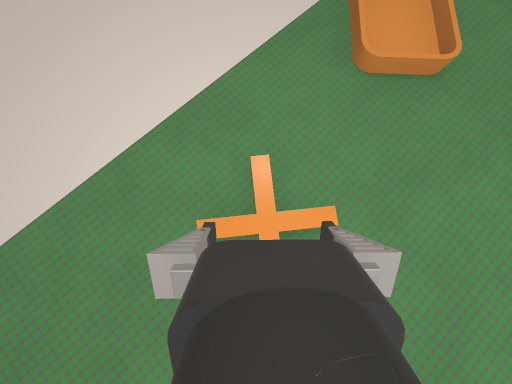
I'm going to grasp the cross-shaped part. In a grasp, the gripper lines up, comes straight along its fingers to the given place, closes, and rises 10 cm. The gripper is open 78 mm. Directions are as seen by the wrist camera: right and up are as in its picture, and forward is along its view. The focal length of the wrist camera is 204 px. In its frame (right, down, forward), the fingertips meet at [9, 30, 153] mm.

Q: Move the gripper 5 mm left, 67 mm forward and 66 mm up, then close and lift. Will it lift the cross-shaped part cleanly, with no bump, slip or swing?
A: Yes

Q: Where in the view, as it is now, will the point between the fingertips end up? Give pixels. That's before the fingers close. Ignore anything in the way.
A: [259, 158]

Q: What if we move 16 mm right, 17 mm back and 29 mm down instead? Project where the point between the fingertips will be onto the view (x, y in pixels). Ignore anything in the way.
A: [294, 281]

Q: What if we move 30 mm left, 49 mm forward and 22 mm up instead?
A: [235, 200]
